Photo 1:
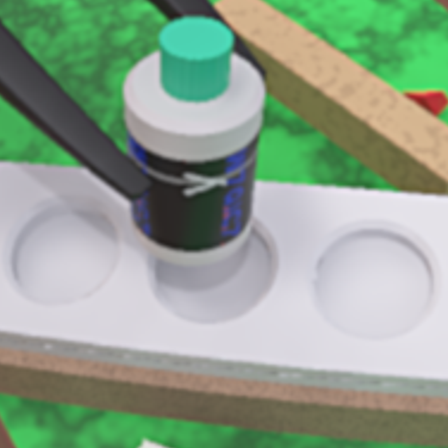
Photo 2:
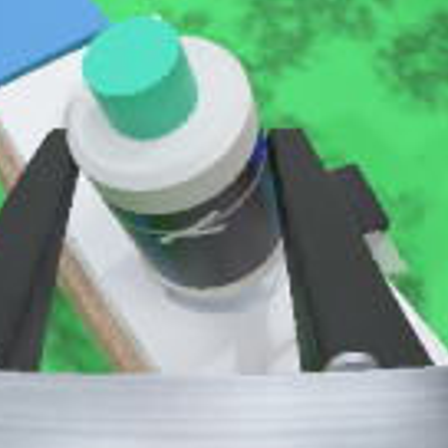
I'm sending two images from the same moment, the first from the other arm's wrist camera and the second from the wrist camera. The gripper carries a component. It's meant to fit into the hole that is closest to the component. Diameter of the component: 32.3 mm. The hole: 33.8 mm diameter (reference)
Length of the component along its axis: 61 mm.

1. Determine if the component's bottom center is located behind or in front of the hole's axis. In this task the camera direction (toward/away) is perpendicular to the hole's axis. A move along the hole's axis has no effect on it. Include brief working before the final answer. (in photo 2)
Photo 2: bottom at (217, 234), hole at (218, 242)
Photo 1: bottom at (191, 223), hole at (212, 262)
Let g be the gap along the axis, d the offset away from photo 2's camera, and s the offset to the right in photo 2
s ≈ -0.2 mm
In photo 2 it looks 1.9 mm out along the axis: 0.48 g + 0.88 d = 1.9
In photo 1 it looks 11.7 mm out along the axis: 0.48 g - 0.76 d - 0.44 s = 11.7
Solving: g = 14.8 mm, d = -5.9 mm
Answer: in front
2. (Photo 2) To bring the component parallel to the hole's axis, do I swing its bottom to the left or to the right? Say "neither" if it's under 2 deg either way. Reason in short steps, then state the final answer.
Bottom at (217, 234)
50 mm back along its center line: (150, 96)
If it were straight, that would be at (224, 85)
The difference has a component of 74.0 px to the left
At about 6.07 px/mm, that's 74.0 / 6.07 = 12.2 mm
Its top leans asin(12.2 / 50) = 14° that way, so its bottom points to the right
Answer: left
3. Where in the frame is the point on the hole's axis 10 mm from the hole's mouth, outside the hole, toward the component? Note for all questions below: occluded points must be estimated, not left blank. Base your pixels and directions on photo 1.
(207, 245)
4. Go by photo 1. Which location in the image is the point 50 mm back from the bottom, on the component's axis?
(194, 76)
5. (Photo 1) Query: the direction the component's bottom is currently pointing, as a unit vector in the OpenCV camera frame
[-0.13, 0.67, 0.73]
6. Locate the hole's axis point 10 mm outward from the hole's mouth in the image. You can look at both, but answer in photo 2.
(219, 222)
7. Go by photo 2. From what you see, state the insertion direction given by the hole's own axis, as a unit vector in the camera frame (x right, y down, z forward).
[0.00, 0.56, 0.83]
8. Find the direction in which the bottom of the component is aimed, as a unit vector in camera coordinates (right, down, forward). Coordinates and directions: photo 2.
[0.25, 0.53, 0.81]
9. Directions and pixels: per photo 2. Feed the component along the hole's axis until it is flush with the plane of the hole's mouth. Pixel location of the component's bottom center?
(216, 264)
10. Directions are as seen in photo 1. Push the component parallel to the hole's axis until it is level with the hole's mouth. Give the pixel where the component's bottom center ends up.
(198, 249)
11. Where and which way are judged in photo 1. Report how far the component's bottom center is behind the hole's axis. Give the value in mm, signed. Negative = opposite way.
5.2
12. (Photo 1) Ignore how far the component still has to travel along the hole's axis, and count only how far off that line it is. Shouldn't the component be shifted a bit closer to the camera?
Yes
